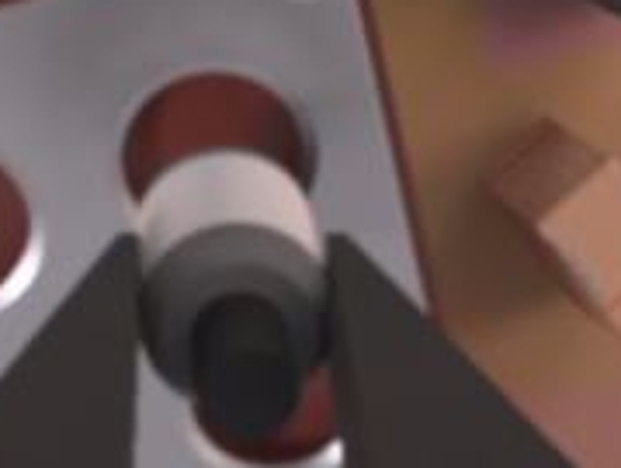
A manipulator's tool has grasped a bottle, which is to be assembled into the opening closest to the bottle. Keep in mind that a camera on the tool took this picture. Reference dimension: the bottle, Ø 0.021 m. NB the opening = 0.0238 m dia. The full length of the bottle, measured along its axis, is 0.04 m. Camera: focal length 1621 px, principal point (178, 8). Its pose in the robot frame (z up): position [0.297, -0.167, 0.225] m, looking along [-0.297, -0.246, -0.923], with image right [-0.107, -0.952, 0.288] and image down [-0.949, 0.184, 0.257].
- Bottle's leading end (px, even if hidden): (221, 220)
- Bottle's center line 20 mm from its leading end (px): (233, 297)
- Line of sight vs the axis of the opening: 25°
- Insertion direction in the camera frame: [-0.06, -0.32, 0.94]
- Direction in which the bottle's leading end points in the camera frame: [-0.04, -0.31, 0.95]
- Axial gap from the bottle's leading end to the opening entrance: 10.7 mm
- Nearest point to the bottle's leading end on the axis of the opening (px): (220, 196)
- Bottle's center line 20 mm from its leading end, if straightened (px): (237, 300)
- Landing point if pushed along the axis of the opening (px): (214, 183)
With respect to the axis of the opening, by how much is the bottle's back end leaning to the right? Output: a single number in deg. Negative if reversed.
-1
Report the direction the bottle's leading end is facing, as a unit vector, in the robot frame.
[0.01, -0.25, -0.97]
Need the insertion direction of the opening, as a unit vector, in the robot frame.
[0.03, -0.23, -0.97]
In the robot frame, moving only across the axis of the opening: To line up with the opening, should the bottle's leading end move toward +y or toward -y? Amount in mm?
0.2 mm -y
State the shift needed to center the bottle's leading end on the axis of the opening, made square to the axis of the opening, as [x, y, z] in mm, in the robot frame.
[3.2, -0.2, 0.1]
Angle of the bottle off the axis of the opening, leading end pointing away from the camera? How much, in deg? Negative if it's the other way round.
1
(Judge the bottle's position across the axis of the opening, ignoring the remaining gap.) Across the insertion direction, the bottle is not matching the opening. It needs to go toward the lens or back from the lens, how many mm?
Toward the lens, 3.1 mm.
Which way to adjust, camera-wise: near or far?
Near.
